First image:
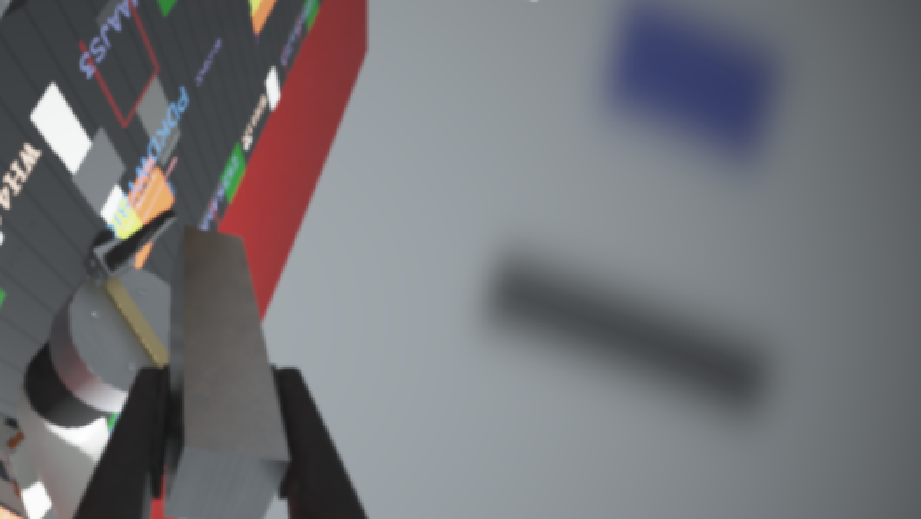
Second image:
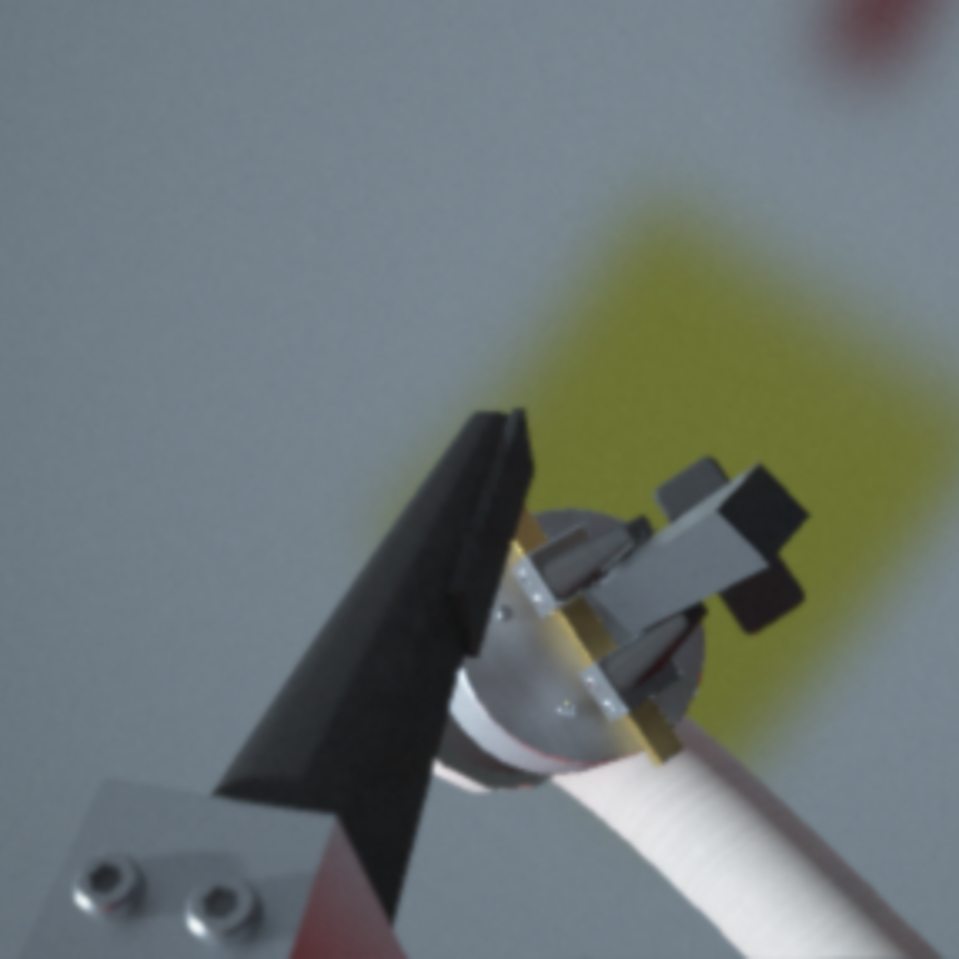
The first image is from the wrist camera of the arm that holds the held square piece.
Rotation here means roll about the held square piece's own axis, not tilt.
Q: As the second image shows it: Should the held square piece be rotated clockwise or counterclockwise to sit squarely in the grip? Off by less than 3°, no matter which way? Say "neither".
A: Clockwise

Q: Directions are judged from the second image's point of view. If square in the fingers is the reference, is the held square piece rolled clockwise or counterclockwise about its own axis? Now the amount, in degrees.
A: 13.4° counterclockwise

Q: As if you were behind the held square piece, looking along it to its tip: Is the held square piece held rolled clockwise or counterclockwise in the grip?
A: Clockwise
